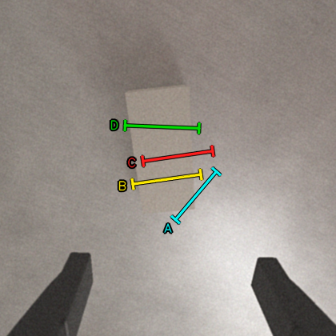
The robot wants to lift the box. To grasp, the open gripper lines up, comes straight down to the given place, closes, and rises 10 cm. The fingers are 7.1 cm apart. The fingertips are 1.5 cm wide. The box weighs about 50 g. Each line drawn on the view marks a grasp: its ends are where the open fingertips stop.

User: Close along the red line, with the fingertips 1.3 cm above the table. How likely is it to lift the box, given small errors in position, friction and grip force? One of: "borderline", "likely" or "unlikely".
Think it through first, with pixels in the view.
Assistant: Open fingertips: (142, 161) and (212, 151)
Way in: a finger hits the box at (142, 175).
Answer: unlikely
